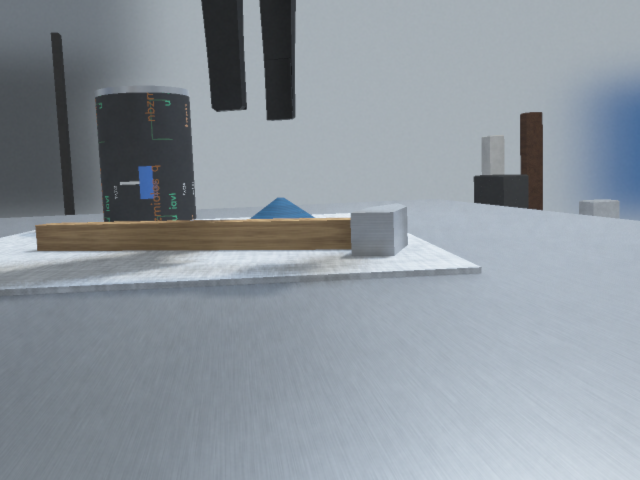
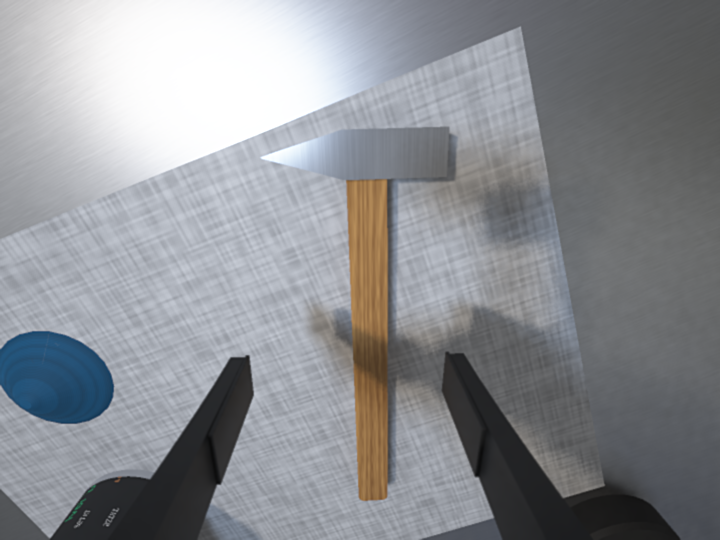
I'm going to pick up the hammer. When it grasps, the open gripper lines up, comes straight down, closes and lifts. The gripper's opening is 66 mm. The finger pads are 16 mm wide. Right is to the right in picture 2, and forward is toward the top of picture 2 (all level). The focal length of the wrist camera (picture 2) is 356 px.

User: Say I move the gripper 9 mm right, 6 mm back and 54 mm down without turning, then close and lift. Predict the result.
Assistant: The fingers miss it, and close on air.
